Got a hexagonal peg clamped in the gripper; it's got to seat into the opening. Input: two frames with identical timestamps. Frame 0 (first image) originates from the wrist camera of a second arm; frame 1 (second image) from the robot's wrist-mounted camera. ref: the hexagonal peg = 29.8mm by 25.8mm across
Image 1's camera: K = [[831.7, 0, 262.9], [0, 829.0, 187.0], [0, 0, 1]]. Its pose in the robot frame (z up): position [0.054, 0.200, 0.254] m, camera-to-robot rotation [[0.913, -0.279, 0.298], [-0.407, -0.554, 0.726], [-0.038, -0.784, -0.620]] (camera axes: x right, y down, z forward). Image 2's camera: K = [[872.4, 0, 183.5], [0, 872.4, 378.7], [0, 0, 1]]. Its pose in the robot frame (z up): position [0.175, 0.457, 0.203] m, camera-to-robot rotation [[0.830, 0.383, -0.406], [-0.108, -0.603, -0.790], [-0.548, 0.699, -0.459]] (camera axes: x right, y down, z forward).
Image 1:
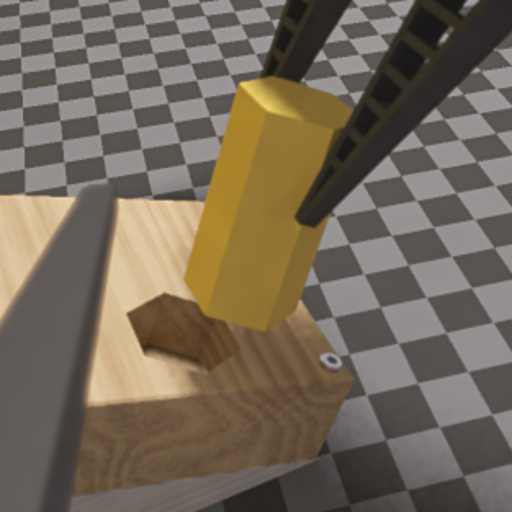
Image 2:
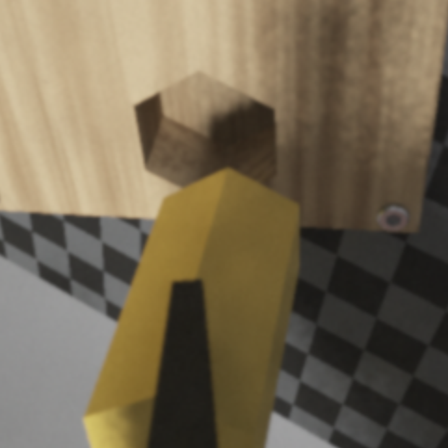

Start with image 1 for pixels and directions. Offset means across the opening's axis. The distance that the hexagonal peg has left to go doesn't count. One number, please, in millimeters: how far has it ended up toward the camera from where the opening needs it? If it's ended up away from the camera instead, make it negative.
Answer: +1.5 mm

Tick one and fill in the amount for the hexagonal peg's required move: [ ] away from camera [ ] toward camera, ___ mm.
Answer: Away from camera, 1.5 mm

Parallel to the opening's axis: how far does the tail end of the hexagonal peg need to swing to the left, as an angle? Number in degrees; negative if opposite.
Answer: -3

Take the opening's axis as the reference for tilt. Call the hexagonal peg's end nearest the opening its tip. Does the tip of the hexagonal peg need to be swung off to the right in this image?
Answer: No.

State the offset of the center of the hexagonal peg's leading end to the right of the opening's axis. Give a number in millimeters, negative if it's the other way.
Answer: 10.4

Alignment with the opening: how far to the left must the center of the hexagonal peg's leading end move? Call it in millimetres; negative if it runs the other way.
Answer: 10.4

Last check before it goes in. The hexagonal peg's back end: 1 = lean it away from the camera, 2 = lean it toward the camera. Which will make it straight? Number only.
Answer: 2

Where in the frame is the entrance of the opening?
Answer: (183, 331)

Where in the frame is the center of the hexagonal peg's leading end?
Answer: (239, 295)

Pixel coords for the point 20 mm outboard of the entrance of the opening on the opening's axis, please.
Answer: (204, 272)

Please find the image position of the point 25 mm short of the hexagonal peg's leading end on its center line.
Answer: (266, 211)

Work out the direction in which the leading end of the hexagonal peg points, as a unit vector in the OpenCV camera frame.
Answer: [-0.27, 0.87, 0.41]

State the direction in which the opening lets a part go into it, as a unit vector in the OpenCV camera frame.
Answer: [-0.31, 0.83, 0.46]

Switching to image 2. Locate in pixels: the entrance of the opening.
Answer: (206, 141)

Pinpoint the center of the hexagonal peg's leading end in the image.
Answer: (232, 232)

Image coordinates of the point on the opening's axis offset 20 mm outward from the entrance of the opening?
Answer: (187, 209)

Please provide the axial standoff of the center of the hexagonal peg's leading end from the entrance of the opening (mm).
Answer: 18.0

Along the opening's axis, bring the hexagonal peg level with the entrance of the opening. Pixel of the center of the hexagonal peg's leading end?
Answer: (246, 171)

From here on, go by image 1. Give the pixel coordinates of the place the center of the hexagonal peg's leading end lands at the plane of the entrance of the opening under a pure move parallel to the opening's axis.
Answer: (219, 348)
